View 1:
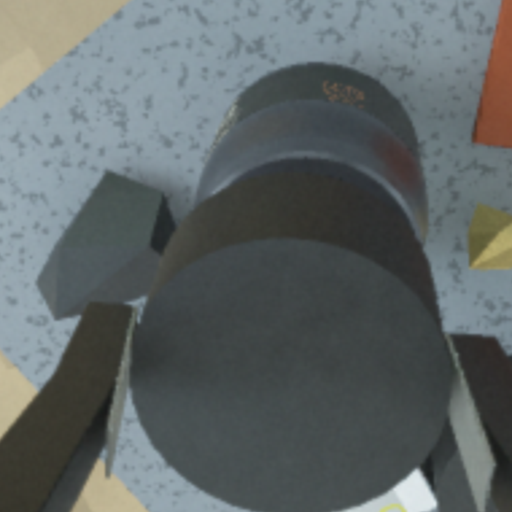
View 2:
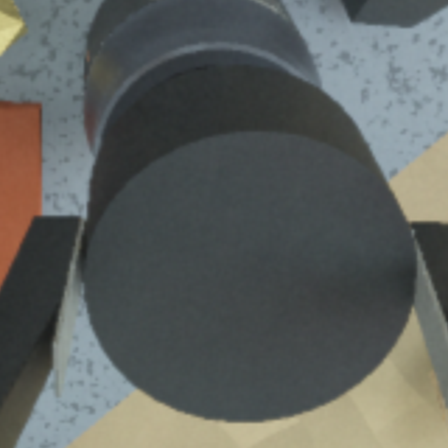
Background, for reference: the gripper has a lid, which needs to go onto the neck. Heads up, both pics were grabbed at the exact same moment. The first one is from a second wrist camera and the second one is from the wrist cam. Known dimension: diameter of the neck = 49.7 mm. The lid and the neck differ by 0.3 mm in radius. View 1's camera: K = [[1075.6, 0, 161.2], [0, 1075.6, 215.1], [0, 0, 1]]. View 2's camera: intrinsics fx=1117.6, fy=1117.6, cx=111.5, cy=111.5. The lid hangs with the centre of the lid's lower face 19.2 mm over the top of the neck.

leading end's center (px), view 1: (293, 302)
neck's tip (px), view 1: (304, 262)
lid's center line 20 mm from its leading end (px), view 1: (289, 352)
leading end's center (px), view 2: (231, 200)
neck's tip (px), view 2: (214, 158)
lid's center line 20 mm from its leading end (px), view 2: (242, 251)
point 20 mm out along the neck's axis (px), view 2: (224, 201)
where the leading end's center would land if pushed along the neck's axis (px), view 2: (221, 158)
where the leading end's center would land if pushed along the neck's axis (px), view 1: (297, 261)
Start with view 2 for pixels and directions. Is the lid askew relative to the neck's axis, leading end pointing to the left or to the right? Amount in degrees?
1° right
